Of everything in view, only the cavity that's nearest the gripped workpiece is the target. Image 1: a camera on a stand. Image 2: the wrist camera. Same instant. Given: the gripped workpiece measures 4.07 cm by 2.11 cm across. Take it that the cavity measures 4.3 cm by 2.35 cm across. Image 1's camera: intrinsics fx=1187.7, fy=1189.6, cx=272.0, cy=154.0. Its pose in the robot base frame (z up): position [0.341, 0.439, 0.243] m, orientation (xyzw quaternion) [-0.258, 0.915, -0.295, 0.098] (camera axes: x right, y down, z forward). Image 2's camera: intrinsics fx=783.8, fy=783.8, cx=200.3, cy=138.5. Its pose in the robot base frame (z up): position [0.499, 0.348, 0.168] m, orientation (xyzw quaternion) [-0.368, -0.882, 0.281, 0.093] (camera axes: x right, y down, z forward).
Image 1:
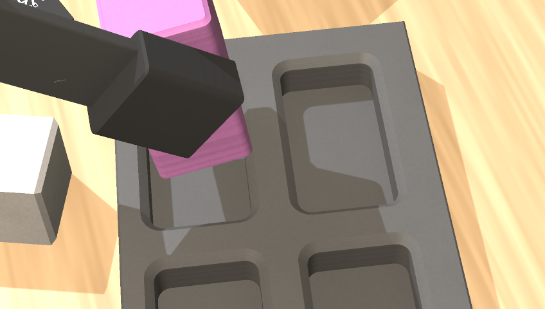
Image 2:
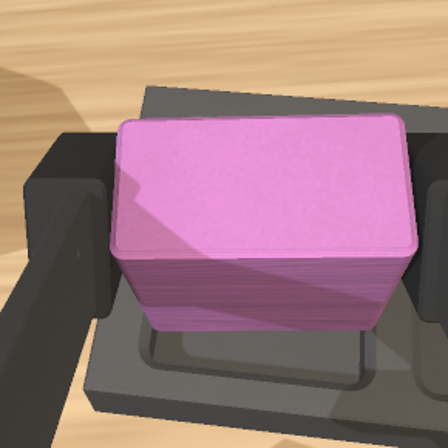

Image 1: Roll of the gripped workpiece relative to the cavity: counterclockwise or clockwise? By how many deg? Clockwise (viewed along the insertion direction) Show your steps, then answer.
Across its bottom, its midline runs from (151, 111) to (232, 89)
Matched to the cavity, that would run from (151, 108) to (233, 92)
So it's rolled about 6° counterclockwise
Answer: Counterclockwise, 6°

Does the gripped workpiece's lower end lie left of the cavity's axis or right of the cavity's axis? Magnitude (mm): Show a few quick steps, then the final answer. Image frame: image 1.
Bottom at (192, 100), cavity at (194, 144)
Gap along the axis ≈ 16.5 mm
Pushed straight in, it lands at (198, 143)
Its miss has a component of 3.5 px right
Scale that way ≈ 4.19 px/mm
Offset = 3.5 / 4.19 = 0.8 mm
Answer: Right, 0.8 mm

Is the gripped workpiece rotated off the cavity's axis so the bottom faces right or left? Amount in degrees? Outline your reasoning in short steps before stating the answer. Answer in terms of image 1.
Bottom at (192, 100)
30 mm back along its center line: (159, 11)
If it were straight, that would be at (180, 9)
The difference has a component of 20.4 px left
At about 4.83 px/mm, that's 20.4 / 4.83 = 4.2 mm
Its upper end leans asin(4.2 / 30) = 8° that way, so its bottom points right
Answer: Right, 8°
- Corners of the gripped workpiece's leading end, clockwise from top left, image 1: (139, 50), (217, 28), (249, 154), (165, 178)
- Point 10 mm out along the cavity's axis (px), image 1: (191, 118)
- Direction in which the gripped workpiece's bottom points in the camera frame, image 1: [0.17, 0.58, 0.80]
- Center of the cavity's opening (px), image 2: (259, 313)
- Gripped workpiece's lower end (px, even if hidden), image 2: (261, 275)
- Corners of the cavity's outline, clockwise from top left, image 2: (163, 251), (366, 270), (365, 382), (145, 358)
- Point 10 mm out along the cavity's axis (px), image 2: (259, 293)
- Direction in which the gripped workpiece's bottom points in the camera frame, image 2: [0.07, 0.44, 0.89]
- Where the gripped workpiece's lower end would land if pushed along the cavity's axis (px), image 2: (259, 309)

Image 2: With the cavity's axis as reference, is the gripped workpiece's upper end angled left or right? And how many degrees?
Left, 1°
